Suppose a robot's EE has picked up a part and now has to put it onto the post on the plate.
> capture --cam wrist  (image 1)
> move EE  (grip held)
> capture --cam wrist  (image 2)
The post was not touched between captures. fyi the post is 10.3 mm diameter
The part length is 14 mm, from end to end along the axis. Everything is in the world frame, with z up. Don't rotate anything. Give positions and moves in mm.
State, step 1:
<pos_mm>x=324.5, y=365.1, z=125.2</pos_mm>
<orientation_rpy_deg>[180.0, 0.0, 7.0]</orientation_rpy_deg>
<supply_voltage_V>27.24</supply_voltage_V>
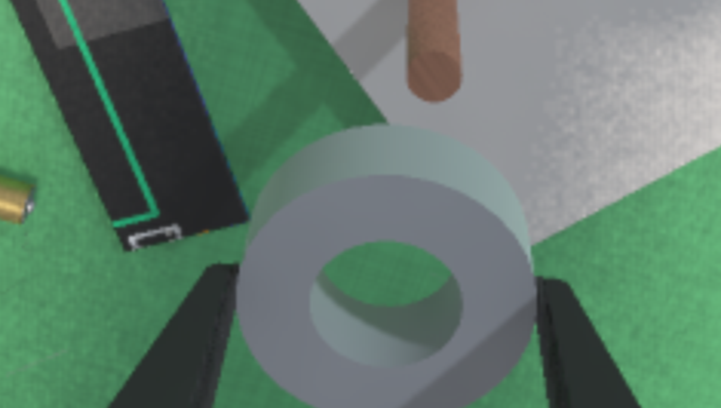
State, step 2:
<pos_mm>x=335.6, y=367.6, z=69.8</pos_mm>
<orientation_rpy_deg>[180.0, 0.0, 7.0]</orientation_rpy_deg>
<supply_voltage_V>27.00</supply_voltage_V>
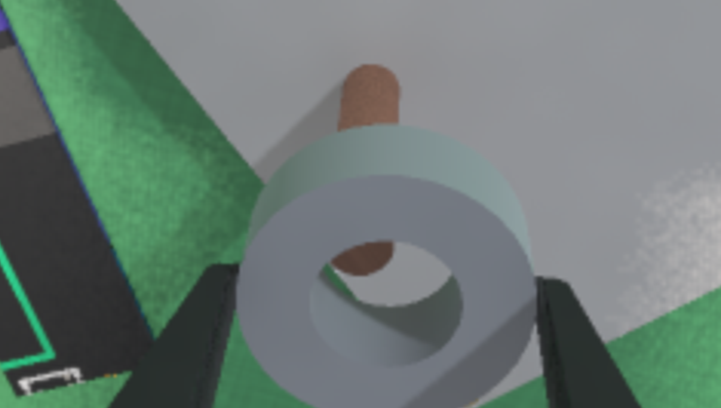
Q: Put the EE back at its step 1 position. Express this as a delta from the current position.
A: x=-11.1, y=-2.5, z=55.4
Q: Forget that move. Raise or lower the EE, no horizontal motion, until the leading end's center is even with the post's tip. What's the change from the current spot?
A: x=0.0, y=0.0, z=-0.2
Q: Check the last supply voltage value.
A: 27.00 V
